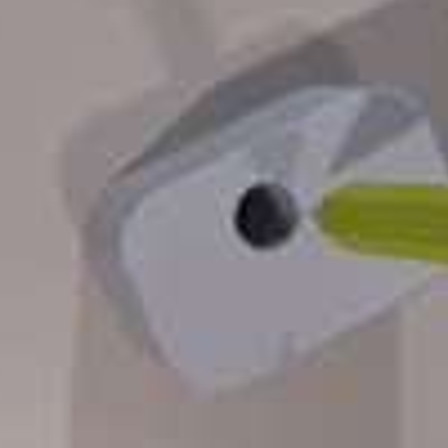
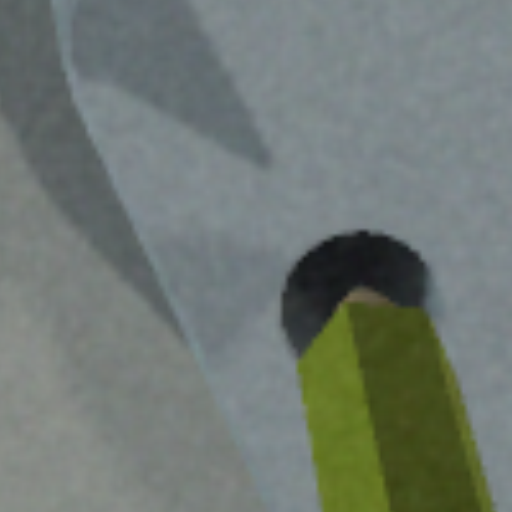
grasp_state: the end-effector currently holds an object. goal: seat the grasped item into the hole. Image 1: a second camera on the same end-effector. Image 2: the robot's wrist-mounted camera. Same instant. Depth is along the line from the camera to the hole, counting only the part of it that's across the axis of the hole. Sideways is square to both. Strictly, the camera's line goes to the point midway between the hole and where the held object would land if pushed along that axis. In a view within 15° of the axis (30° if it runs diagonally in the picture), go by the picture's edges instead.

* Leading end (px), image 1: (313, 212)
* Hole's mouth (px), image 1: (268, 217)
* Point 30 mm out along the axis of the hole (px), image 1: (337, 233)
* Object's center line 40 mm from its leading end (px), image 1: (419, 222)
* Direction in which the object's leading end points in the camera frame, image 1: [-0.37, -0.04, 0.93]
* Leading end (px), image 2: (359, 292)
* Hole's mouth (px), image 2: (360, 308)
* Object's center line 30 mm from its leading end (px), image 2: (397, 460)
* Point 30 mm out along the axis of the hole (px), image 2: (418, 469)
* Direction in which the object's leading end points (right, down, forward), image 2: [0.04, -0.33, 0.94]
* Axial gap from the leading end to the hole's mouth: 9 mm
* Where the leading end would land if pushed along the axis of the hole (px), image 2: (343, 249)
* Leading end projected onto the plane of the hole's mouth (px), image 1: (293, 208)
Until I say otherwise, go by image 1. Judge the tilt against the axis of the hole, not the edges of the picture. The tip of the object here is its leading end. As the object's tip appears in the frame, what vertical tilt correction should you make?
Tip tilted up
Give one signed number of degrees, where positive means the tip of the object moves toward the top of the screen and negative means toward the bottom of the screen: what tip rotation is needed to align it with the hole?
2
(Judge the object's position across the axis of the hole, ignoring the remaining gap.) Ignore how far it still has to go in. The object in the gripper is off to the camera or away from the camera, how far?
Away from the camera, 4 mm.
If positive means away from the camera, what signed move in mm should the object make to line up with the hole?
-4 mm
